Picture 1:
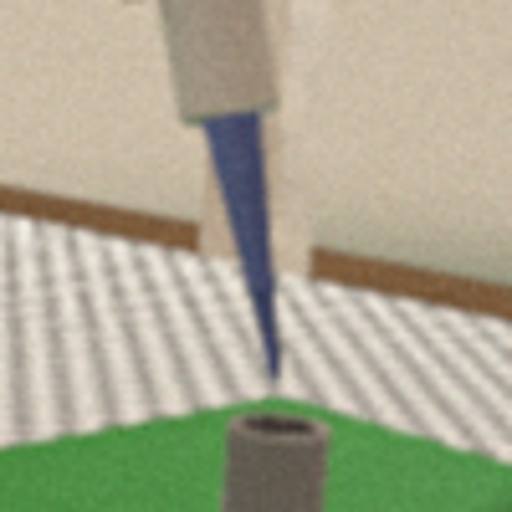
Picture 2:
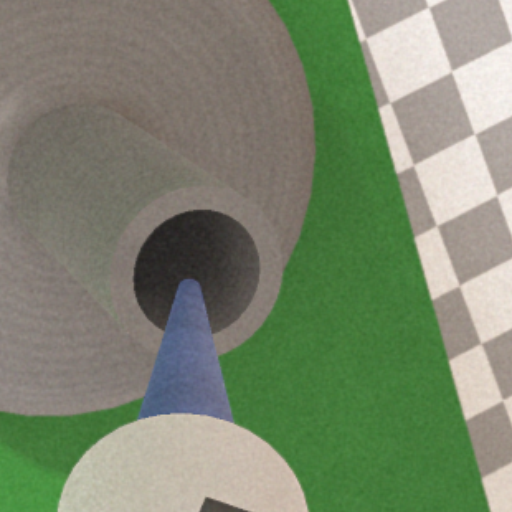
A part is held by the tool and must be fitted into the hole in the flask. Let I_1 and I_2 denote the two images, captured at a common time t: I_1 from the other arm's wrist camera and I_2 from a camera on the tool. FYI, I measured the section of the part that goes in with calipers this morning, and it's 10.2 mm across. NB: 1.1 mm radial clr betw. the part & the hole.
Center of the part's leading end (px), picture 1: (276,380)
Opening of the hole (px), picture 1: (279,425)
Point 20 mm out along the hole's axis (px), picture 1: (289,305)
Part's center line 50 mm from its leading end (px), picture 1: (224,79)
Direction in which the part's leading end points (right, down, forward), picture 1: [0.17, 0.99, -0.04]
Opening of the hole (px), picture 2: (197,274)
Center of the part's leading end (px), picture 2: (189,289)
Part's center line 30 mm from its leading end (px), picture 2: (185,435)
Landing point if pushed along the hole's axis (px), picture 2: (167,270)
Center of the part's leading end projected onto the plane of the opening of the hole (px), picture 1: (273,421)

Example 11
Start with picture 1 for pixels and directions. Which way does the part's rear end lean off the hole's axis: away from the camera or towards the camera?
Away

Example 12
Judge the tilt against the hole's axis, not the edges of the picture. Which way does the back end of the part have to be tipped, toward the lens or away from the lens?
Toward the lens

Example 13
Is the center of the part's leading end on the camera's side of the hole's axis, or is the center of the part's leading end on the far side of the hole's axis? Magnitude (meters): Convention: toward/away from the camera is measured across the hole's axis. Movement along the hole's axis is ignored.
Far side, 0.0028 m

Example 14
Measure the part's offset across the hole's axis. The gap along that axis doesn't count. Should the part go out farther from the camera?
No

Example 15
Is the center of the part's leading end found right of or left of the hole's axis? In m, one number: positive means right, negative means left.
-0.0010

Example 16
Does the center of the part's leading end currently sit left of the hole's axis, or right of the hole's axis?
Left

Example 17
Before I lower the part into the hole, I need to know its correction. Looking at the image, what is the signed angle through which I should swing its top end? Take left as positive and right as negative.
-14°

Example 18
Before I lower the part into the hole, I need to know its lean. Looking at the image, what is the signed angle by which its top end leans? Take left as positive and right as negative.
14°
